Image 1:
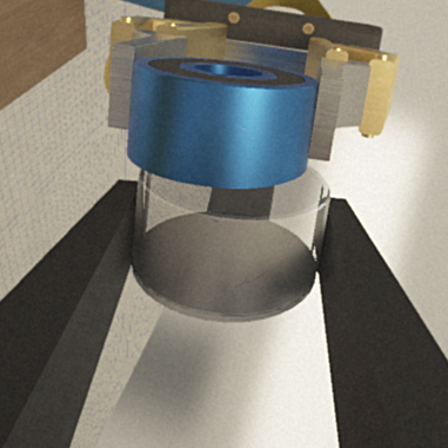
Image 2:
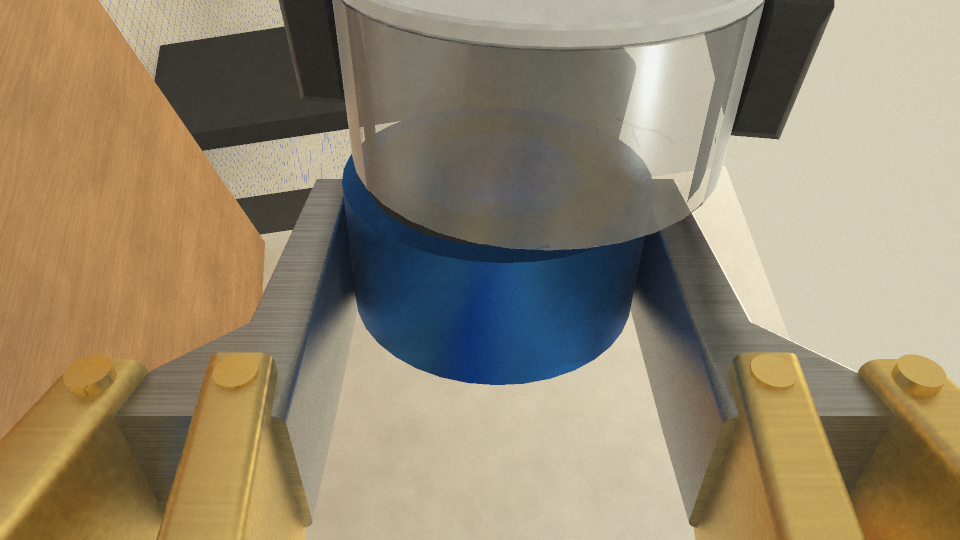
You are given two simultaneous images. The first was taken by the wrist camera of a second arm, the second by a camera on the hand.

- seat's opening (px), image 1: [237, 175]
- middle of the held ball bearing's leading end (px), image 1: [219, 153]
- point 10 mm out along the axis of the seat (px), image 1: [242, 138]
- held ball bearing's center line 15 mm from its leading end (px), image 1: [225, 96]
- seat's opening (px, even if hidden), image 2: [534, 143]
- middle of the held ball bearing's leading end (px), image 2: [497, 171]
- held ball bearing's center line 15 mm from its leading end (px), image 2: [494, 253]
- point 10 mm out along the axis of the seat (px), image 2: [530, 204]
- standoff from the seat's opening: 0.60 cm
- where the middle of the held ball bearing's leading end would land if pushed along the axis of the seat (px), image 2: [498, 133]
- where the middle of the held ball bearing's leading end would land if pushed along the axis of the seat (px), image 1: [217, 176]

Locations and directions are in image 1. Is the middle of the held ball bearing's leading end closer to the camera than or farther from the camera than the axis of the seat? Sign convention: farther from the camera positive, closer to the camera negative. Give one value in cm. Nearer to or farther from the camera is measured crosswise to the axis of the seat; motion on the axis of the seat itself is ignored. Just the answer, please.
-0.21

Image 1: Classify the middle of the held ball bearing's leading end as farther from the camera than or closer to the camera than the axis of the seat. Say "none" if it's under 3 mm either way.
none

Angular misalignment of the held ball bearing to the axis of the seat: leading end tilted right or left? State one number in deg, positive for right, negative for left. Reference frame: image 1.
1

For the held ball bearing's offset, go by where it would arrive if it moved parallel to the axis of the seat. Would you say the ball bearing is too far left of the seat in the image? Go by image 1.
Yes

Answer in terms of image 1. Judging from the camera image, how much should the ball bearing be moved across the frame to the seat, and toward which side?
5.2 mm toward the right

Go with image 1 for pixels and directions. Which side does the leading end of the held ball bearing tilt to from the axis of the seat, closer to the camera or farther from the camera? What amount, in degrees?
1 deg closer
